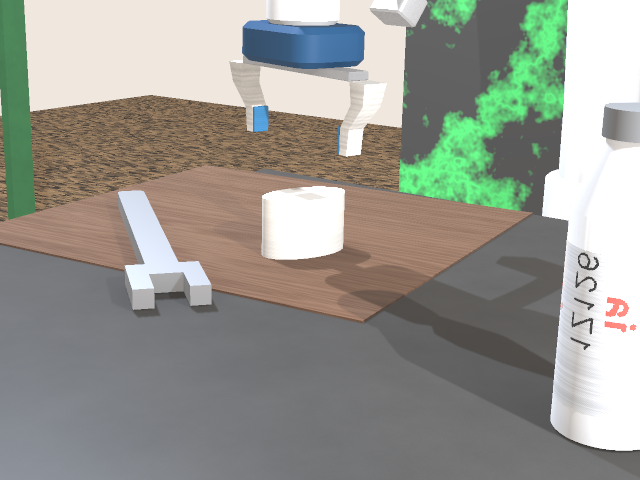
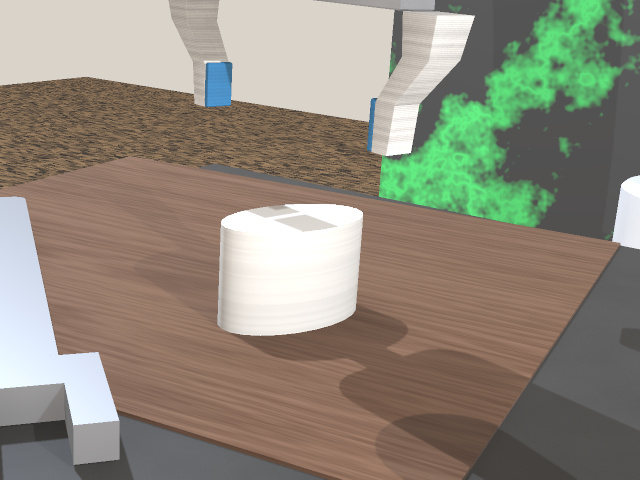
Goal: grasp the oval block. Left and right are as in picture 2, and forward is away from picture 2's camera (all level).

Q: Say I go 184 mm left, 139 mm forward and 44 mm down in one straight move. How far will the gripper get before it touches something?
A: All the way
